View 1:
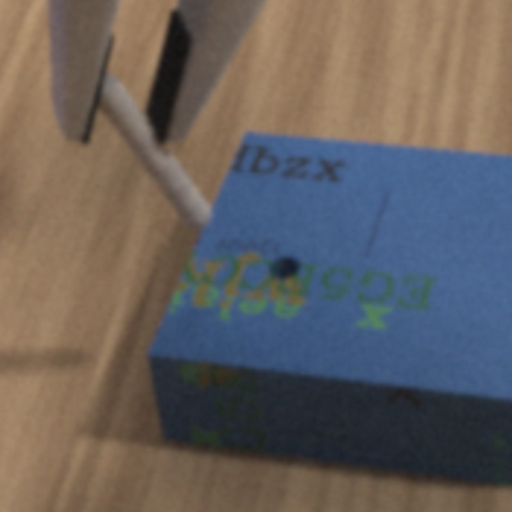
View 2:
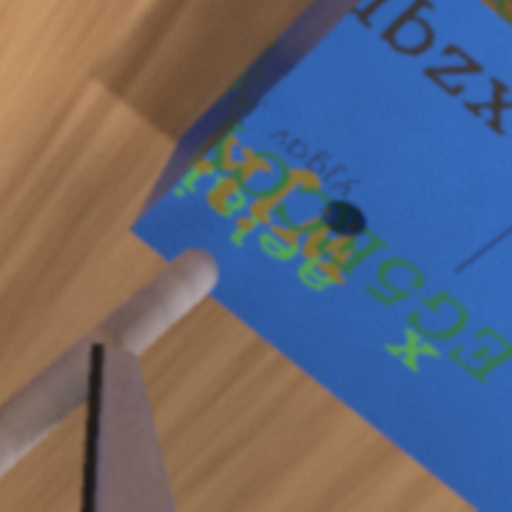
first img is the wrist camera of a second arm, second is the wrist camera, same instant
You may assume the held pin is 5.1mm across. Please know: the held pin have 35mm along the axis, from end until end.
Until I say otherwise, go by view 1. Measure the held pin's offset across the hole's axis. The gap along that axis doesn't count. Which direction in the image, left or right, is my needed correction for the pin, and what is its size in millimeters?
Right, 12.4 mm
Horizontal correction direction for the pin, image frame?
right
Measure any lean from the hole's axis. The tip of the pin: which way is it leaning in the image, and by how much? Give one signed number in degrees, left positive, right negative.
-20.5°
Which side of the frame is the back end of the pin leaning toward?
Left
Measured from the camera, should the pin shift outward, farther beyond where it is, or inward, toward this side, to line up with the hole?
Outward
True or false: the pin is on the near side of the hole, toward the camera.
True
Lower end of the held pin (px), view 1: (203,224)
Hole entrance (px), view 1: (283,267)
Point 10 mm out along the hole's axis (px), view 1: (277,222)
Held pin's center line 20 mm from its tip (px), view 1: (146,145)
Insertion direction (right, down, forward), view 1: [0.10, 0.86, 0.51]
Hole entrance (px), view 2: (342,219)
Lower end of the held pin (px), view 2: (209,260)
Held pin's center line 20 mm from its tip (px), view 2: (84,366)
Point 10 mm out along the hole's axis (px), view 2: (322,279)
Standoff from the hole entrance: 13.0 mm
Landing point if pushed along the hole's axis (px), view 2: (243,185)
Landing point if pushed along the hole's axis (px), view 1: (212,282)
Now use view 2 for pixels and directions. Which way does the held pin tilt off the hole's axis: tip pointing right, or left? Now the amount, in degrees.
20.4° right
